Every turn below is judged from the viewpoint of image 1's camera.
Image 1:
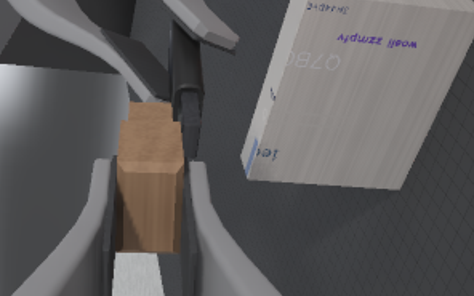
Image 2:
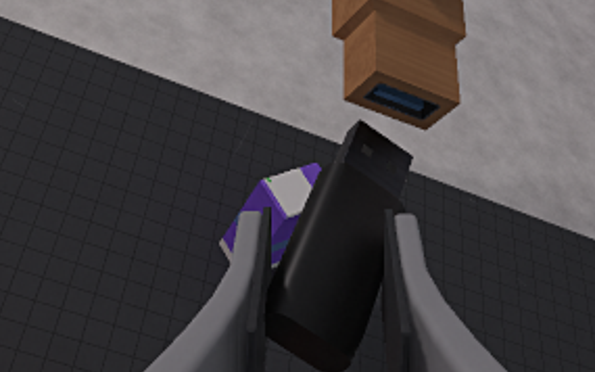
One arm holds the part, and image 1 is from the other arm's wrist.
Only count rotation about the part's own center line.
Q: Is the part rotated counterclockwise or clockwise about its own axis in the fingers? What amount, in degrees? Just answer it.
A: 31 degrees counterclockwise
